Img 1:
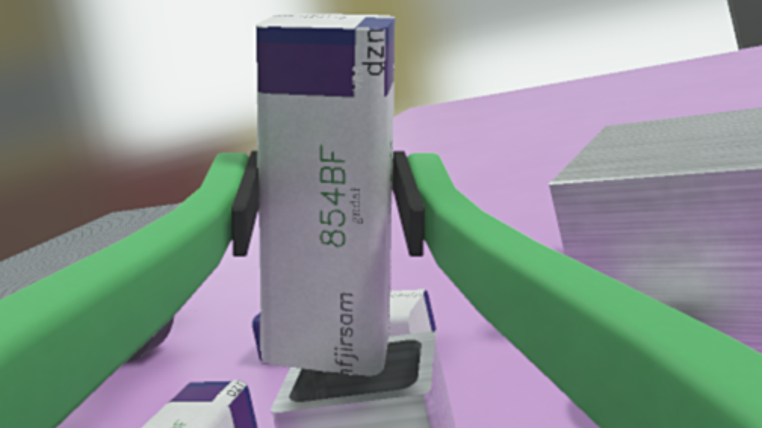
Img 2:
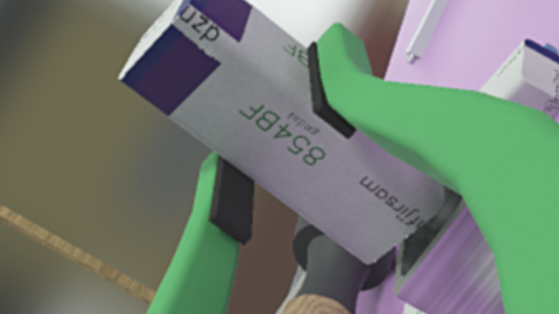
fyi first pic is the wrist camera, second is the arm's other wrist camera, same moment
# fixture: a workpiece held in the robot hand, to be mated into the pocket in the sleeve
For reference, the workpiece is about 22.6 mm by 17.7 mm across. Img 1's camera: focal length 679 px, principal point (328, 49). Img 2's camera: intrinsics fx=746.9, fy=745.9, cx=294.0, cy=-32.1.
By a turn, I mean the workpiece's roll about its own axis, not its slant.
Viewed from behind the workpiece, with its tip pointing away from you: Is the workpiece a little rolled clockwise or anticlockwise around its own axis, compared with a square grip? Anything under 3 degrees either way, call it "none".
Clockwise
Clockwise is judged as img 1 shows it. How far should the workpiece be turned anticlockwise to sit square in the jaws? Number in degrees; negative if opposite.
10
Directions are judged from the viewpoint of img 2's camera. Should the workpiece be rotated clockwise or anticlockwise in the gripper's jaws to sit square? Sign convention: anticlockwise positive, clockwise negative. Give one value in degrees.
10
